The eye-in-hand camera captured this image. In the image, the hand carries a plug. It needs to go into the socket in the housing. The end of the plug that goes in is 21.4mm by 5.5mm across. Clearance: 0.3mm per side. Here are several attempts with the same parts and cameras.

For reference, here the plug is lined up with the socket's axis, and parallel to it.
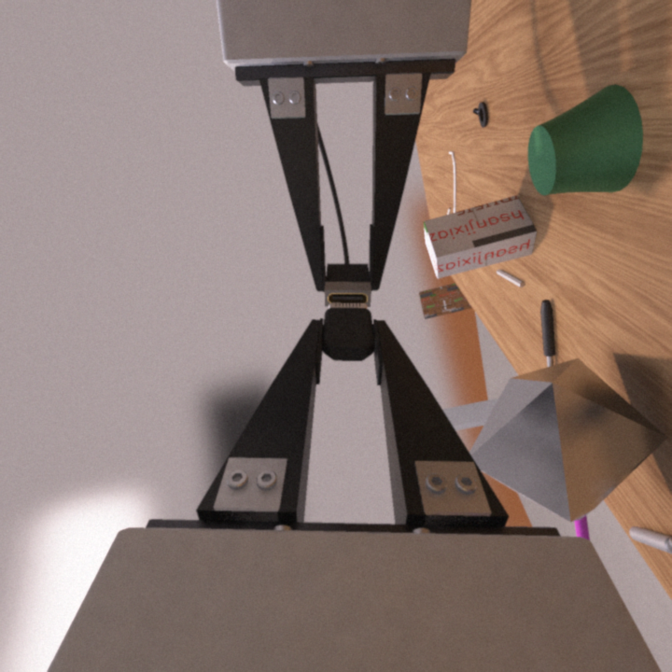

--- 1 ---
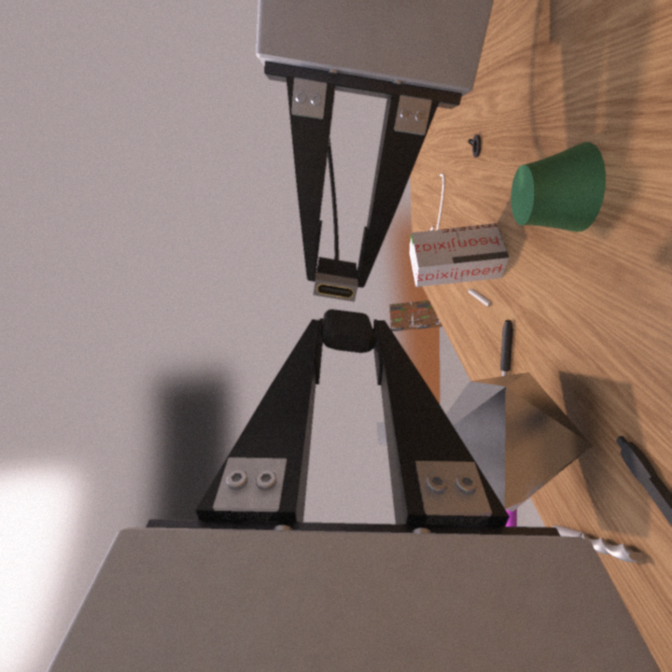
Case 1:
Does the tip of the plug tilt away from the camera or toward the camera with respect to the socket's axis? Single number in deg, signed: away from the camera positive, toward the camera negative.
12

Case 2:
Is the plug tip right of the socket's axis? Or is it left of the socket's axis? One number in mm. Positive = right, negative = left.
6.3

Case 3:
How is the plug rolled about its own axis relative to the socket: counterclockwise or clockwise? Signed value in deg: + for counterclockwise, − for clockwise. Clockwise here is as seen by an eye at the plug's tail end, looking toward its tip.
2

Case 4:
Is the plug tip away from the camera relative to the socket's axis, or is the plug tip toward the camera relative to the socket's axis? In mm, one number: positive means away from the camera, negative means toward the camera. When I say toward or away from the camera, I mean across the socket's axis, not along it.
0.8

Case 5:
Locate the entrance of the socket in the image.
(335, 290)

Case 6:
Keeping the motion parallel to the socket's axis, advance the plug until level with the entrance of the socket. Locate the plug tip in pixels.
(345, 292)

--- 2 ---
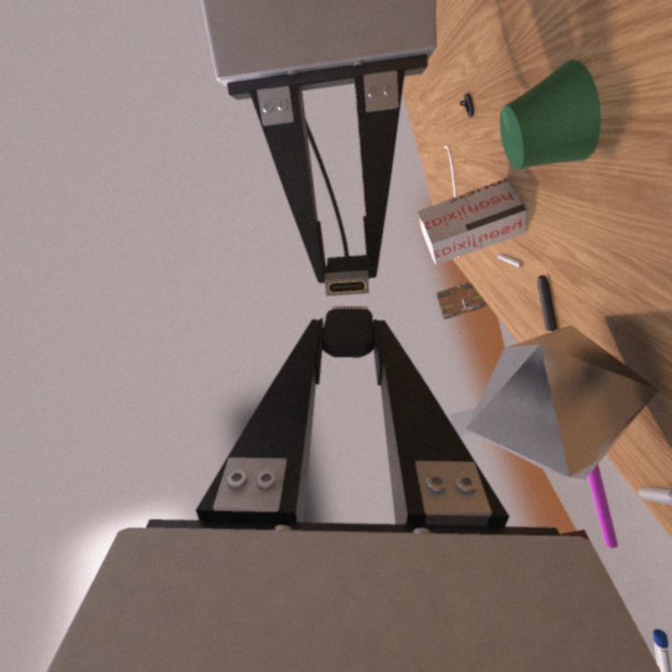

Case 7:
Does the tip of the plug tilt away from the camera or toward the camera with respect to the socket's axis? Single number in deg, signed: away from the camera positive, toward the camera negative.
4

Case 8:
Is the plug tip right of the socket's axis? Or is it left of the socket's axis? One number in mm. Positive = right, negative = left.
1.6

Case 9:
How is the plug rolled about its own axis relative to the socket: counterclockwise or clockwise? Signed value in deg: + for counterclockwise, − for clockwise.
-3

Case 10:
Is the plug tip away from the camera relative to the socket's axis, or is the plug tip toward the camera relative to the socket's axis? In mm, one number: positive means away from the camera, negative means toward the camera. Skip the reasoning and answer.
2.1

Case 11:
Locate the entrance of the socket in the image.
(347, 286)

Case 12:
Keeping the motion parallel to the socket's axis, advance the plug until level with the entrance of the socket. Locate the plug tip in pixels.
(349, 290)
